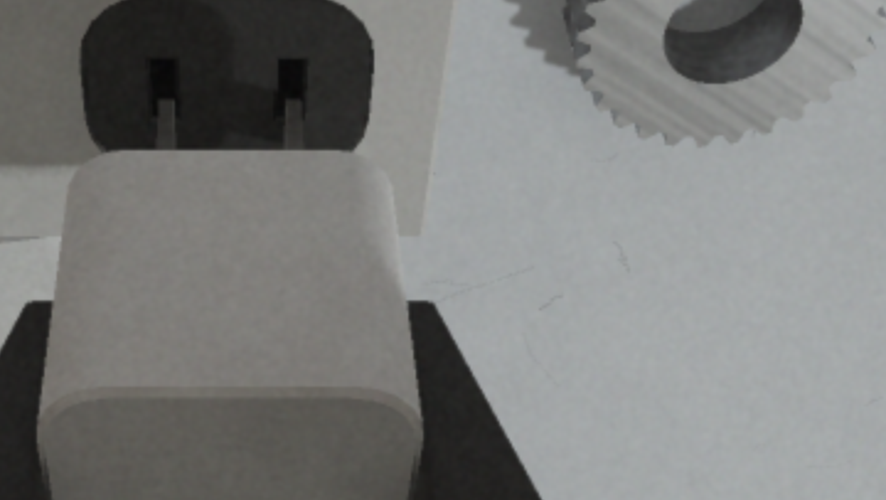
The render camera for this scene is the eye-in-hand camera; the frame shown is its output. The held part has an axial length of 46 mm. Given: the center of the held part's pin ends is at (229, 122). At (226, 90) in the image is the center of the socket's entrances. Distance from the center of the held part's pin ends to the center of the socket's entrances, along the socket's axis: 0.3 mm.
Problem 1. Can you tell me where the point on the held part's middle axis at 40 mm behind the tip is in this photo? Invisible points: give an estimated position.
(229, 423)
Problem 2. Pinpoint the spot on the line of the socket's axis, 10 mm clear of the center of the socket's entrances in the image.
(226, 157)
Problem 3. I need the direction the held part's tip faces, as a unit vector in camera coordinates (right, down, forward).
[0.00, -0.71, 0.70]
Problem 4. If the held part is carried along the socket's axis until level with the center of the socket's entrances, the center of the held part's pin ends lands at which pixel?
(229, 120)
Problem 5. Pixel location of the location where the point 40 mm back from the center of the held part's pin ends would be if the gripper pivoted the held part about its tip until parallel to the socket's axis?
(230, 435)
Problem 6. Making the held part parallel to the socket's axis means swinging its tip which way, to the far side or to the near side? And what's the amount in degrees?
Near side, 2.2 degrees
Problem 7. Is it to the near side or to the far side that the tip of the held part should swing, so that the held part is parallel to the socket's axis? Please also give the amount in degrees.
Near side, 2.2 degrees
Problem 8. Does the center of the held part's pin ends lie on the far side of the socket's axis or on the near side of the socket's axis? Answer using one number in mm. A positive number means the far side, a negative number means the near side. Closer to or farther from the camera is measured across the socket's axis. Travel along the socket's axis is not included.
4
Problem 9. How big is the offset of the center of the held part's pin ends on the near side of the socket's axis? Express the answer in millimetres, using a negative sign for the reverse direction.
-4
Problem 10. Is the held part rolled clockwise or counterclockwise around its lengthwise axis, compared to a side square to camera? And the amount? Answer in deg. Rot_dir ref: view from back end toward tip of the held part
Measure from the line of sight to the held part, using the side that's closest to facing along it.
0.0 degrees
